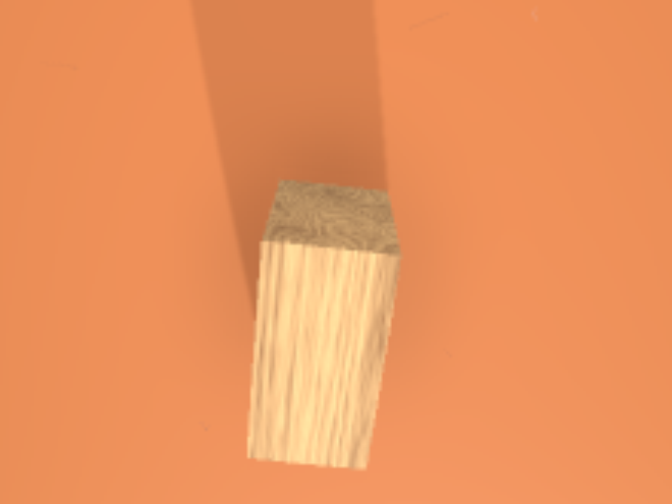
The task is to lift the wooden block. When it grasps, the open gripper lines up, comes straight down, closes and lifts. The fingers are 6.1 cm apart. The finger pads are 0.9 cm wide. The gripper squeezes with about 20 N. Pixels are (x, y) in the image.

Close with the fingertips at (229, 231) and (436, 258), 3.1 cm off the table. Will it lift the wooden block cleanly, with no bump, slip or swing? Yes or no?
Yes
